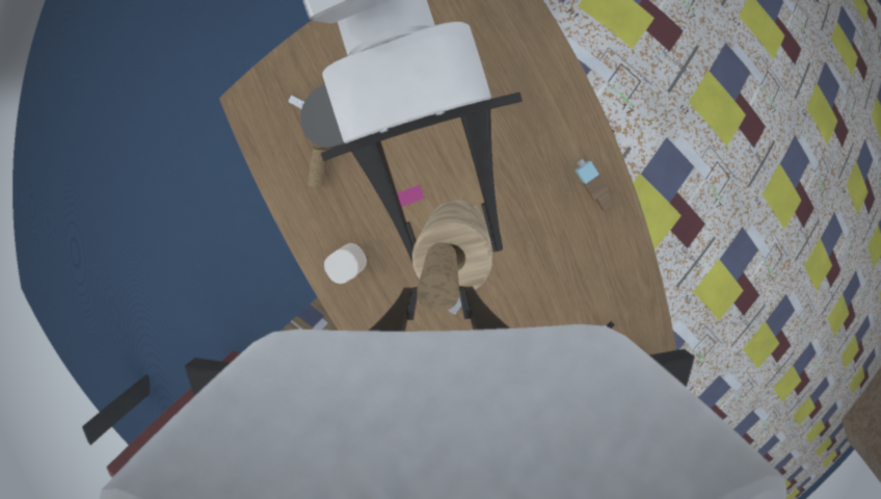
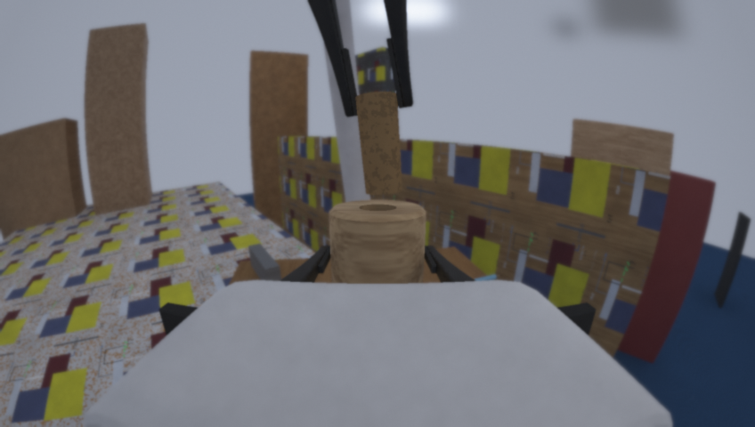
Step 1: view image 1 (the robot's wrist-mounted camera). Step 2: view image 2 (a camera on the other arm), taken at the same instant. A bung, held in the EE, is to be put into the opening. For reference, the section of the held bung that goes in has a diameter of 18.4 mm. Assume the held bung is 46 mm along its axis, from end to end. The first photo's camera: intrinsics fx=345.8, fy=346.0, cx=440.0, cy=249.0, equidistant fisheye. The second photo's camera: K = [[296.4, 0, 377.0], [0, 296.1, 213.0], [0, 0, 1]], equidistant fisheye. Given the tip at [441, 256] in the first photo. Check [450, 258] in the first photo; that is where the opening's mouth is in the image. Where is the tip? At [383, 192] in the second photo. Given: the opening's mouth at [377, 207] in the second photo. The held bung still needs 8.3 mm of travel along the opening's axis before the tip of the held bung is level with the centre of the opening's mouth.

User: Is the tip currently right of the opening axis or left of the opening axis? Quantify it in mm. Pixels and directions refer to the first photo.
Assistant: left, 5.3 mm
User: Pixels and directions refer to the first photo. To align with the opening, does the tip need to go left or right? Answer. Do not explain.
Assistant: right
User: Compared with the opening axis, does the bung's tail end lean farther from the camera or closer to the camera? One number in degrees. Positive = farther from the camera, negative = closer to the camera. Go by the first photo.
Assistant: -2
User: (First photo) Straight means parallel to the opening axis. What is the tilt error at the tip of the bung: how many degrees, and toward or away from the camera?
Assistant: 2° away from the camera
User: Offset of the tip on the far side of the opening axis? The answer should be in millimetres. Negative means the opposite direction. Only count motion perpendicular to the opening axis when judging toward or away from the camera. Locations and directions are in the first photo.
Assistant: -3.5
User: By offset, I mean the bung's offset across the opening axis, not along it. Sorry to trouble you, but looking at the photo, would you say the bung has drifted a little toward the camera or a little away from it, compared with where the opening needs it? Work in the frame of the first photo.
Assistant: toward
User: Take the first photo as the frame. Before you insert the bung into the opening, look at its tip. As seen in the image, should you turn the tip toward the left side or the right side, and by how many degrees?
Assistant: The right side, 4 degrees
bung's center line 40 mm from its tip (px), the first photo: [438, 288]
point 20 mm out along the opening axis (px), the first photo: [446, 272]
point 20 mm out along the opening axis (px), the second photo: [377, 166]
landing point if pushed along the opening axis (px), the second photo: [383, 209]
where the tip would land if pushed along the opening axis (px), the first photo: [443, 251]
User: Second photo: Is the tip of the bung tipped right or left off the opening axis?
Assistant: right
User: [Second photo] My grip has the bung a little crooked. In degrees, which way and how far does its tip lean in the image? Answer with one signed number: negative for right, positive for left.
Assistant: -5°
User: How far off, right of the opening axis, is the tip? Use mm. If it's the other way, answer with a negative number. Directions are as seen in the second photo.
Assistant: +2.9
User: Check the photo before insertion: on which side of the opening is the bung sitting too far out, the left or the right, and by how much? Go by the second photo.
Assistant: The right, 2.9 mm
